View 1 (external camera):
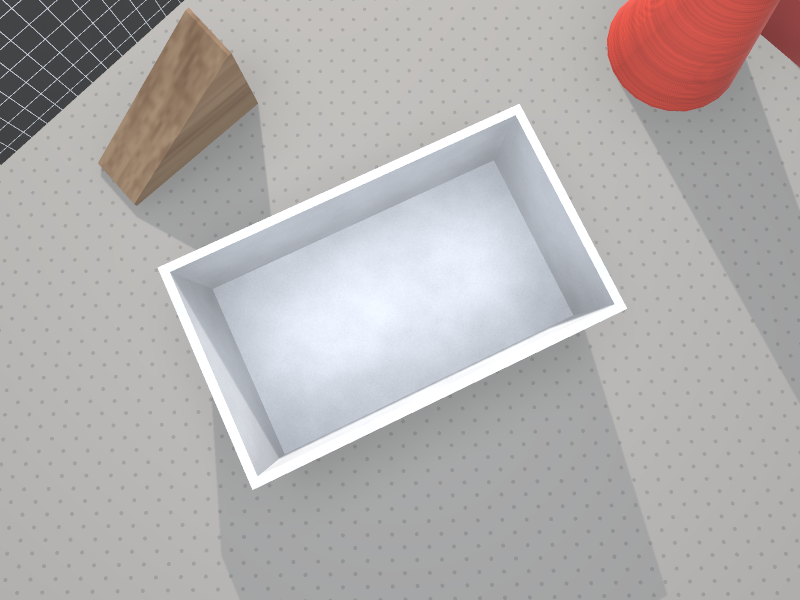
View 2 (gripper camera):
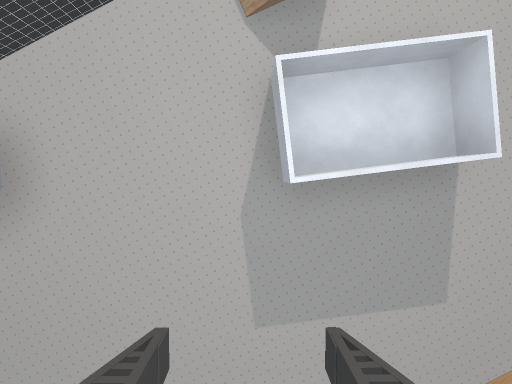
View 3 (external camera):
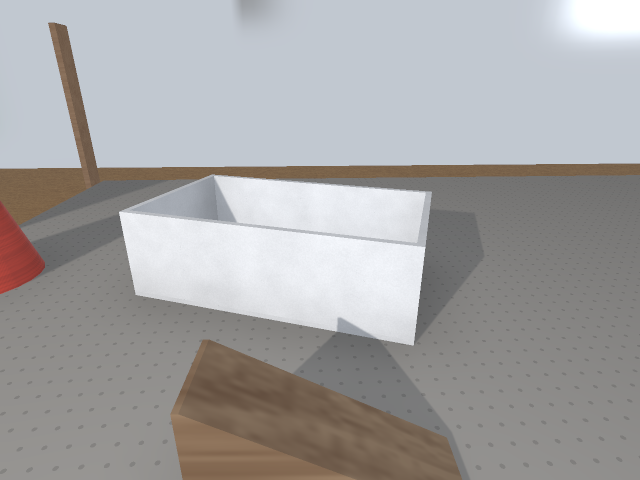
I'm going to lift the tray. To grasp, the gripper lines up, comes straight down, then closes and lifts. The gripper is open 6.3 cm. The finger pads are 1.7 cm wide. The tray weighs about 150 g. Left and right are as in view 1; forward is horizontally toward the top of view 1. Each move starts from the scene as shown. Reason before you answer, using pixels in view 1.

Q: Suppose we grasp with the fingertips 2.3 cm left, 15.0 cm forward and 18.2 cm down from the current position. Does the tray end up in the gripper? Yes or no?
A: Open fingertips: [151, 323] and [271, 286]
Their height above the table: 1.1 cm
Way in: clear.
The fingers overlap it by 4.5 cm from their tips.
Width at the pads: 0.5 cm
Once gripped, the pads press on it head-on.
Weight: about 150 g
Center of mass: [392, 298], 9.2 cm horizontally from the middle of where it's gripped
The pads can hold that.
Answer: Yes

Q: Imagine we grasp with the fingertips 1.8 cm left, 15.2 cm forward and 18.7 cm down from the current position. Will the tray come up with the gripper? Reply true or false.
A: Open fingertips: [165, 321] and [283, 284]
Their height above the table: 0.6 cm
Way in: clear.
The fingers overlap it by 5.0 cm from their tips.
Width at the pads: 0.5 cm
Once gripped, the pads press on it head-on.
Weight: about 150 g
Center of mass: [392, 298], 9.2 cm horizontally from the middle of where it's gripped
The pads can hold that.
Answer: true
